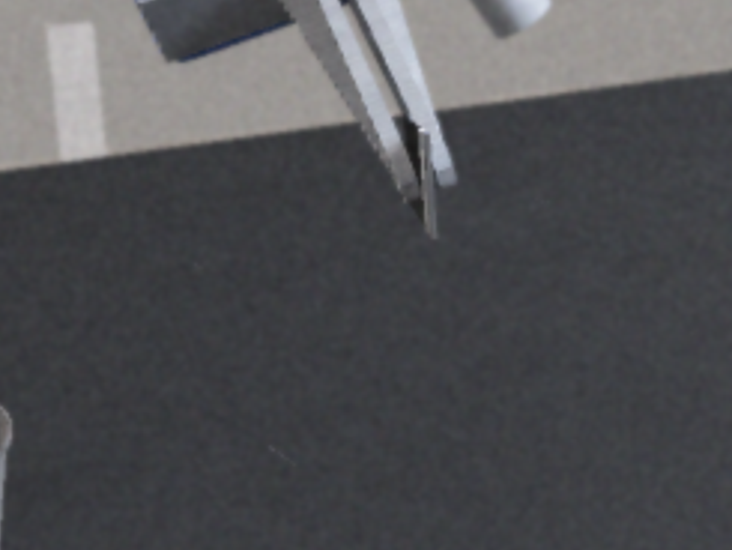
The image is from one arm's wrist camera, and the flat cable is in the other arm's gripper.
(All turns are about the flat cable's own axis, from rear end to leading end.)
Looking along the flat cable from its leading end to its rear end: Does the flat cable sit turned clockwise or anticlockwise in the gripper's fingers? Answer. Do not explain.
Clockwise

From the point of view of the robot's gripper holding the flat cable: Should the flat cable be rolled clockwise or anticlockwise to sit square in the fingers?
Clockwise

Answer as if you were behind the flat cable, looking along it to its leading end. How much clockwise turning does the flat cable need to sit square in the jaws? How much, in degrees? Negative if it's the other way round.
16

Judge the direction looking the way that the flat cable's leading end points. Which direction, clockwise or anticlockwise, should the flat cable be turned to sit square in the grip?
Clockwise
